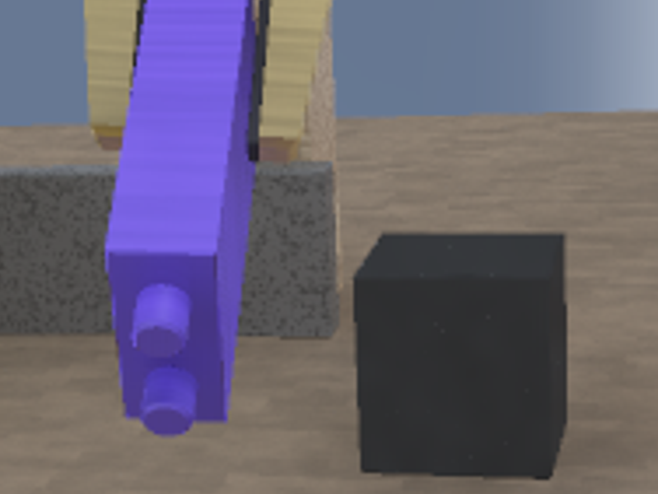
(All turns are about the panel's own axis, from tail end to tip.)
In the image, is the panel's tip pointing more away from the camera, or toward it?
Toward

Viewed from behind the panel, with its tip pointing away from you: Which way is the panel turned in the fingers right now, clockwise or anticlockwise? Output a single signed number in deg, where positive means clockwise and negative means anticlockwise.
4
